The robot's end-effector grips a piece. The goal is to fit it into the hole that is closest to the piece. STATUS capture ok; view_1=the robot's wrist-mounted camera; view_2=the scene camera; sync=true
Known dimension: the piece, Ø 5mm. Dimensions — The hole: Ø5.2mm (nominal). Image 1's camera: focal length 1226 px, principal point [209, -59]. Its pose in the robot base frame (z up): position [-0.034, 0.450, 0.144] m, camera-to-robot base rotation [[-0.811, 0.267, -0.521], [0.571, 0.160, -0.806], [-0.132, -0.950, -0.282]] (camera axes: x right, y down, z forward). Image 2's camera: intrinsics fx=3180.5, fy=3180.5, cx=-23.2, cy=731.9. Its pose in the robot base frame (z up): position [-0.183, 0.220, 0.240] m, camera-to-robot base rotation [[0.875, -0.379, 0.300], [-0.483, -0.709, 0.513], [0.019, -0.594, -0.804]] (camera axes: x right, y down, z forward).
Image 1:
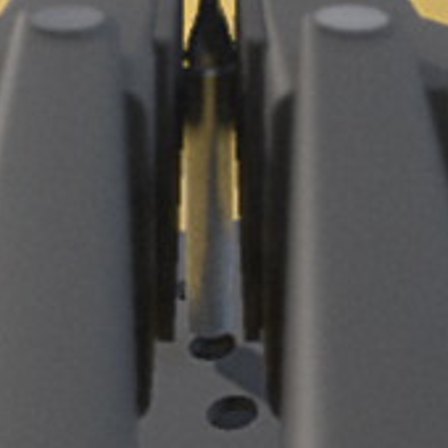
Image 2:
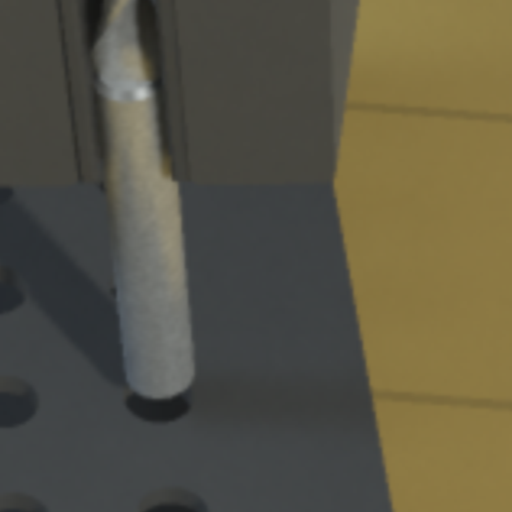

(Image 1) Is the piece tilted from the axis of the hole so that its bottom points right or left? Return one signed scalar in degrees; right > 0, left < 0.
-8
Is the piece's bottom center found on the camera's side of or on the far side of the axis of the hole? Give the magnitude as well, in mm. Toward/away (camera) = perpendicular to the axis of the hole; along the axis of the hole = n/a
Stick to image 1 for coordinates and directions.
Far side, 0.1 mm
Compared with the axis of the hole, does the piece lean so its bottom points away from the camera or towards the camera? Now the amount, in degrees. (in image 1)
Towards, 1°
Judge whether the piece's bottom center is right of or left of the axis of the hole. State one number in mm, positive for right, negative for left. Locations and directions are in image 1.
-0.1
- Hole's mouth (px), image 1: [212, 345]
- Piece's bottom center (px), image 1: [209, 327]
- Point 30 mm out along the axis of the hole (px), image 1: [173, 87]
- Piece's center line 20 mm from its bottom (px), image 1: [209, 154]
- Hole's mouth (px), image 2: [158, 396]
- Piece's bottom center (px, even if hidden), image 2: [160, 377]
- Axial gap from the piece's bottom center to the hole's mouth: 2.2 mm
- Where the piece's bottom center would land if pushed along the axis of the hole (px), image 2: [158, 397]
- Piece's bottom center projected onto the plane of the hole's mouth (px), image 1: [211, 345]
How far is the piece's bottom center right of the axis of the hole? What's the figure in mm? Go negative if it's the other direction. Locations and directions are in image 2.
0.1
